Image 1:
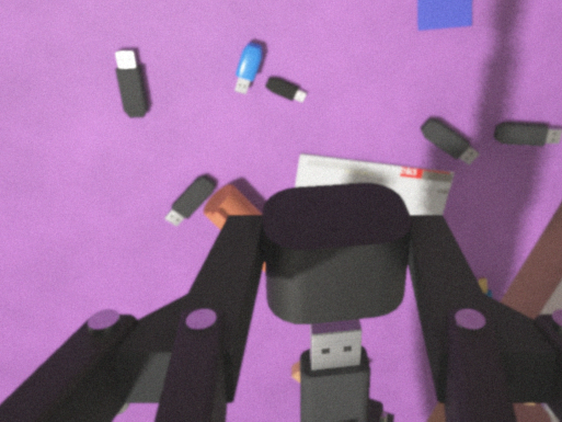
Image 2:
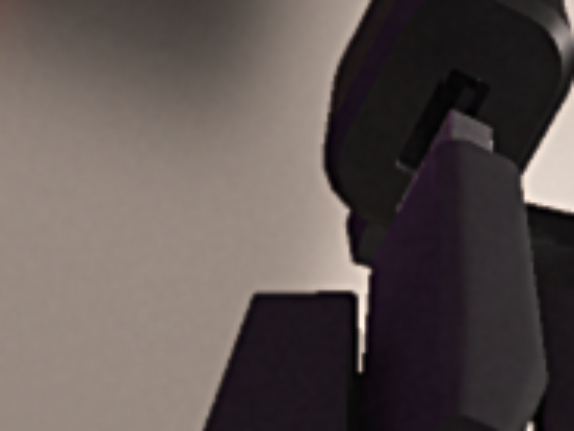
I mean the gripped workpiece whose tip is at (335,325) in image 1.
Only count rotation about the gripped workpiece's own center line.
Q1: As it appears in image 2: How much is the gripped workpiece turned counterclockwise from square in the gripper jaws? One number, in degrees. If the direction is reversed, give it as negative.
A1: -27
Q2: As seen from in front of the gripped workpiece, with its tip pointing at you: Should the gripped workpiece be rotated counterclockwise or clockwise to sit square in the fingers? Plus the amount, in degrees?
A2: 27° clockwise
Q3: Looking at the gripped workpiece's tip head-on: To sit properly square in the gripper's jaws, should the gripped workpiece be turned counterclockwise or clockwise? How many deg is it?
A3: 27° clockwise
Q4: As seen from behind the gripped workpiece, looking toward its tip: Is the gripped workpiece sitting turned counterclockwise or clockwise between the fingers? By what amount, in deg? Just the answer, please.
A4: 27° clockwise
